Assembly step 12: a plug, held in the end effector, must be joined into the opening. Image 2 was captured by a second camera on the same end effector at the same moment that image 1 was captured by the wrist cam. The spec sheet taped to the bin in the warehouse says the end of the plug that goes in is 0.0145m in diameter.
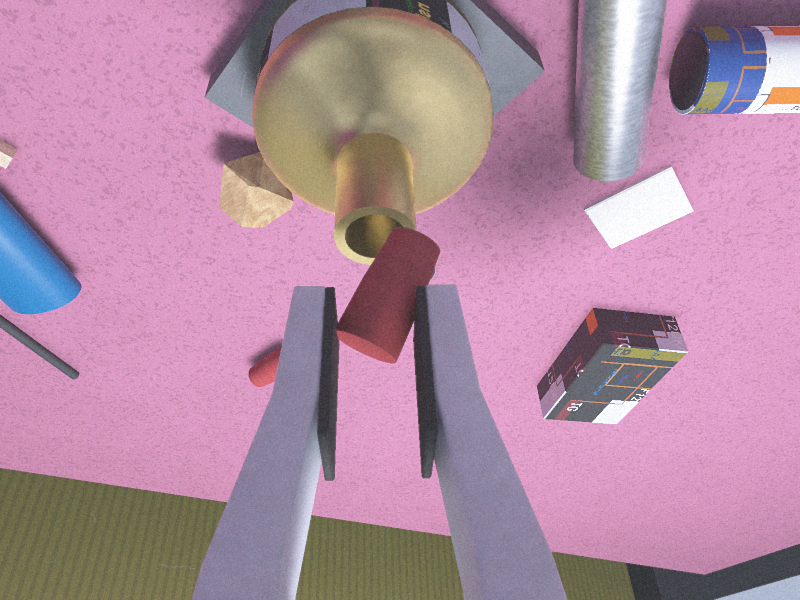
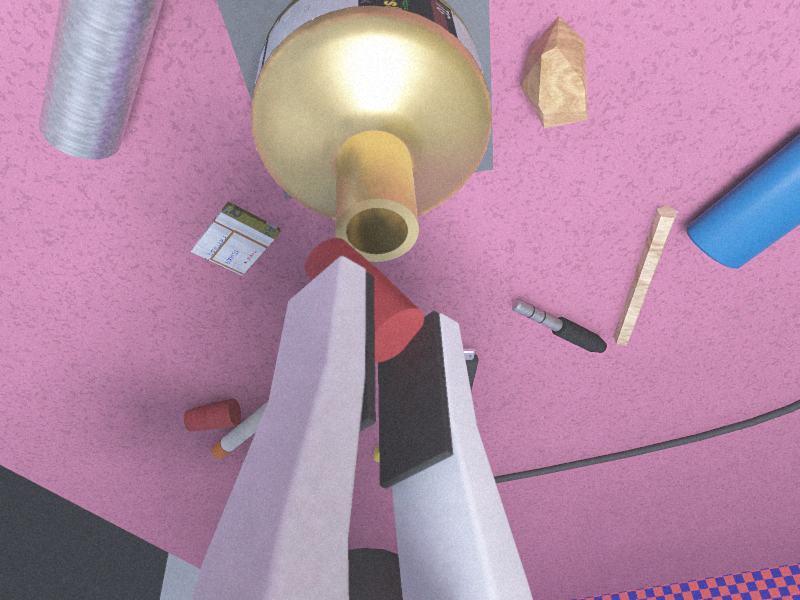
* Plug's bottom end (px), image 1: (416, 241)
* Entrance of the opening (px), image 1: (375, 237)
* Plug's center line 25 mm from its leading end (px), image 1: (369, 337)
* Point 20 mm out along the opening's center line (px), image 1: (376, 299)
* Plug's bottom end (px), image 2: (326, 258)
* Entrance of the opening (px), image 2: (377, 231)
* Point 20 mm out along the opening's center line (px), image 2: (379, 291)
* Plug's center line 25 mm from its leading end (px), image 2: (388, 328)
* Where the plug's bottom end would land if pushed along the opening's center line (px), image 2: (327, 232)
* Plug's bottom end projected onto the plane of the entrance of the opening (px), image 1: (414, 213)
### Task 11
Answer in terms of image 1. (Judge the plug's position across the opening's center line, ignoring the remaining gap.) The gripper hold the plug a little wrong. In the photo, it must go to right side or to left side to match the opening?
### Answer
Left side
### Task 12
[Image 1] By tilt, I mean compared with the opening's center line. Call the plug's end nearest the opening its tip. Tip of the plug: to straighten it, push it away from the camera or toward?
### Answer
Away
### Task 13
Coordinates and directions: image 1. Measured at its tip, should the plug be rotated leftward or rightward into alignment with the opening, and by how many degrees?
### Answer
Leftward, 27°
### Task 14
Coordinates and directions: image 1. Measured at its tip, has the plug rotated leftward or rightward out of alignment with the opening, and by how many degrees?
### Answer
Rightward, 27°
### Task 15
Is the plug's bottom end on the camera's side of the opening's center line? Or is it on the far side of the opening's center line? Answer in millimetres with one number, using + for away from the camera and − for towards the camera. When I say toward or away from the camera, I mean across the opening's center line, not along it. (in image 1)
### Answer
-7
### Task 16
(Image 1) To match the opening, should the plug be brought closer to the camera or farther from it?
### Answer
Farther
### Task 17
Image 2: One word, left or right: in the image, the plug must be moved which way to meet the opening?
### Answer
right
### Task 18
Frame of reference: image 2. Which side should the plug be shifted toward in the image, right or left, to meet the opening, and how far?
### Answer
Right, 12 mm
